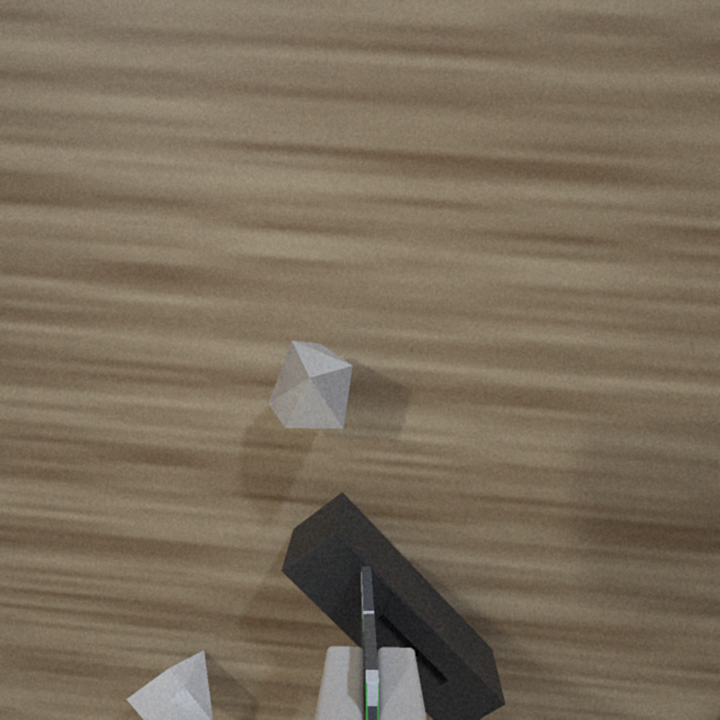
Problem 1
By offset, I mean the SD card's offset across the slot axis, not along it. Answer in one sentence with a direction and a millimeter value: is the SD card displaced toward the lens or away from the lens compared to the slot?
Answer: It is displaced 12 mm toward the lens.

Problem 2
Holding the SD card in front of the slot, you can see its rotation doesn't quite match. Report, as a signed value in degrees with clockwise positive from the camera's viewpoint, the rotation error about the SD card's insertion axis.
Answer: +41 degrees

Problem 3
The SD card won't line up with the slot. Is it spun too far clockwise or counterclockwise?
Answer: It's spun 41° too far clockwise.

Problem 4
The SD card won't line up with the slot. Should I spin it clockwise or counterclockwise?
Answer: Spin it 41° counterclockwise.

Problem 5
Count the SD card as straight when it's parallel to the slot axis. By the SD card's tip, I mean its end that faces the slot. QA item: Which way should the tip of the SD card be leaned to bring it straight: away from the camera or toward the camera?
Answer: The tip should be leaned 4° toward the camera.

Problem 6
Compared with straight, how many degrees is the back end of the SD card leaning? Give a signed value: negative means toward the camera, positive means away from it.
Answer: -4°

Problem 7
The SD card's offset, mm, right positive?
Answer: -11 mm

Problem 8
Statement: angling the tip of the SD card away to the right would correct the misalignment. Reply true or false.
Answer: true

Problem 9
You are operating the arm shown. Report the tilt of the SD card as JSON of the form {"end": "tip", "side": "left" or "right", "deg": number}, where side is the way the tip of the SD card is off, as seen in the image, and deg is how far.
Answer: {"end": "tip", "side": "left", "deg": 4}
